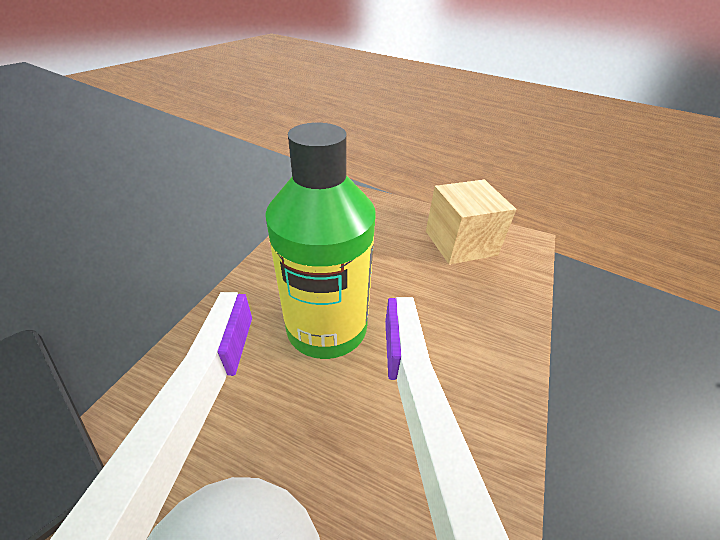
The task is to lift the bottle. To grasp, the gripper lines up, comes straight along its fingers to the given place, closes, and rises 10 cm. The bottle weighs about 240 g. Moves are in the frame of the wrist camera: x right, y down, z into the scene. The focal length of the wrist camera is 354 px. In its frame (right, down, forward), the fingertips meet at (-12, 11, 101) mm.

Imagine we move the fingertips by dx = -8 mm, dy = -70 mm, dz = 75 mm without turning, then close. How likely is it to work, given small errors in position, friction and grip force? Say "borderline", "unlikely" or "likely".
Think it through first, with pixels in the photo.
Open fingertips: (279, 149) and (358, 152)
Their height above the table: 137 mm
Way in: clear.
The fingers overlap it by 14 mm from their tips.
Width at the pads: 27 mm
Once gripped, the pads press on it head-on.
Weight: about 240 g
Center of mass: (324, 265)
The pads can hold that.
Answer: likely
